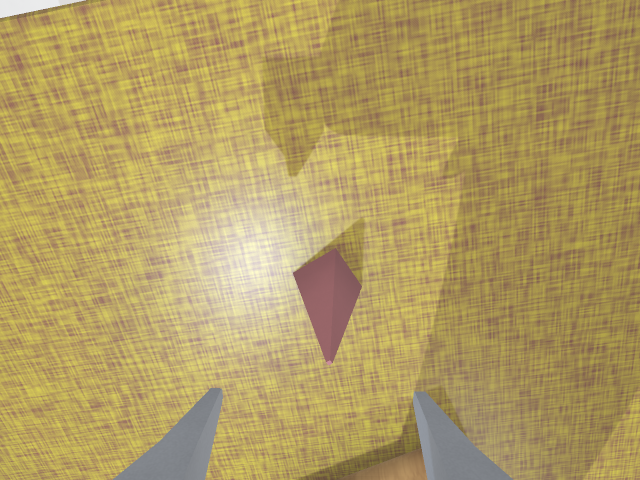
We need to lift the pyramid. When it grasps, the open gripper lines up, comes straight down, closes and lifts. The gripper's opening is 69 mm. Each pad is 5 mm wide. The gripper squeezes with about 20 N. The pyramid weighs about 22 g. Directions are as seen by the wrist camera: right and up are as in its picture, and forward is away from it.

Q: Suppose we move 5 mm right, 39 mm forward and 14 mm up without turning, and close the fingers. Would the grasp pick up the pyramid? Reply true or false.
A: false

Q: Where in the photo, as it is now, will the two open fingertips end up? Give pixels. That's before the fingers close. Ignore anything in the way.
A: [253, 331] and [406, 333]

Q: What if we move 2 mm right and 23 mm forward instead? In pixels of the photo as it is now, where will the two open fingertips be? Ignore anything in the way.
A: [240, 373] and [407, 375]

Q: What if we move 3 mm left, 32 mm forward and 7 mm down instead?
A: [231, 383] and [389, 385]

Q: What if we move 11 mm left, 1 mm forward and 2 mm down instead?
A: [193, 397] and [382, 400]

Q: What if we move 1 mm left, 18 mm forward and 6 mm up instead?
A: [229, 363] and [400, 365]

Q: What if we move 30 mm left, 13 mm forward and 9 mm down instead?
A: [153, 404] and [330, 407]

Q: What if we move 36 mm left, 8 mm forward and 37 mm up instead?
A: [133, 288] and [314, 291]

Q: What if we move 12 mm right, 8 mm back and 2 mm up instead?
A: [251, 394] and [452, 397]

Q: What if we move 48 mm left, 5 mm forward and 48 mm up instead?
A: [96, 259] and [280, 262]
